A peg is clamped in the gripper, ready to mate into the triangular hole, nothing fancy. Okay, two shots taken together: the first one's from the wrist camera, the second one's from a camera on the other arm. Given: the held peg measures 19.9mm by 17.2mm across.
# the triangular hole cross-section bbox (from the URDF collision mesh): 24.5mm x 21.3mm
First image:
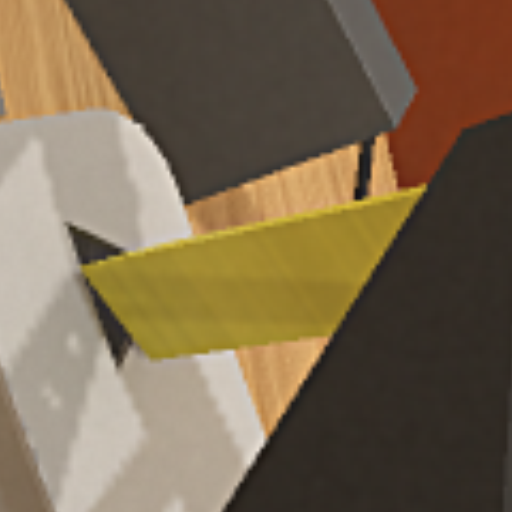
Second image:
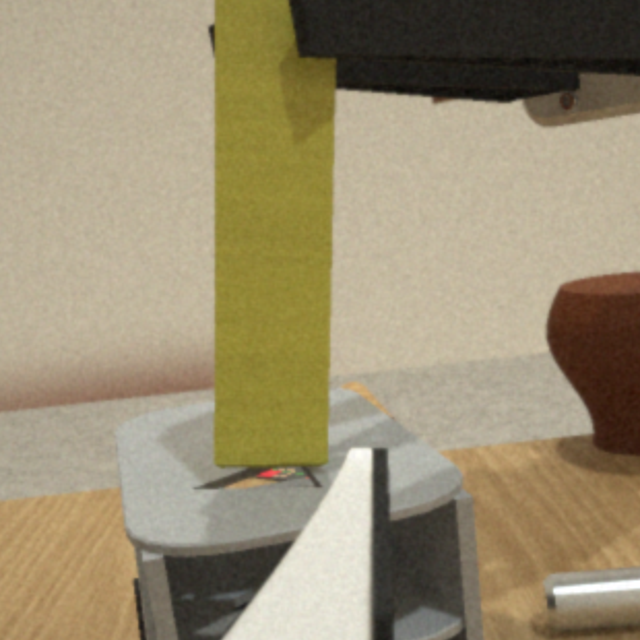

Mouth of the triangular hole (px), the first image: (117, 287)
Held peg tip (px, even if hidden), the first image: (129, 290)
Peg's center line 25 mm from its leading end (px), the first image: (247, 268)
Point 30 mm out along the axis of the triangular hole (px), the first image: (271, 235)
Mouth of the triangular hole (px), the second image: (269, 475)
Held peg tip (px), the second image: (267, 462)
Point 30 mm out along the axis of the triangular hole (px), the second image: (246, 308)
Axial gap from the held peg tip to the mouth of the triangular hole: 2.1 mm
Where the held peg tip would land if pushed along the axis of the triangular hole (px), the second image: (268, 473)
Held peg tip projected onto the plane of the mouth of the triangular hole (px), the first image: (119, 293)
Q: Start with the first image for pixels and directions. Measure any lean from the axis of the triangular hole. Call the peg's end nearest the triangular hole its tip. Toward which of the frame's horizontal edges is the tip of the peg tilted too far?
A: Toward the top edge
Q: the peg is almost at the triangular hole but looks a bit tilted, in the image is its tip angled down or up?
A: its tip is angled up.
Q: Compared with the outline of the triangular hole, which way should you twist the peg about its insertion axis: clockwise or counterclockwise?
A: Twist it clockwise.
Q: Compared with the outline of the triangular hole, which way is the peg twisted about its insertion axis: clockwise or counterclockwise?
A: It's twisted counterclockwise.
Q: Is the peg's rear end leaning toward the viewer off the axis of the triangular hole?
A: Yes
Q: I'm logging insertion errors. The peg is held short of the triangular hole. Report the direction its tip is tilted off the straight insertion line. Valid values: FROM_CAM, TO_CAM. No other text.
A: FROM_CAM
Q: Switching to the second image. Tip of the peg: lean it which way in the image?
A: Right
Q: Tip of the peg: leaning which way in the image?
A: Left
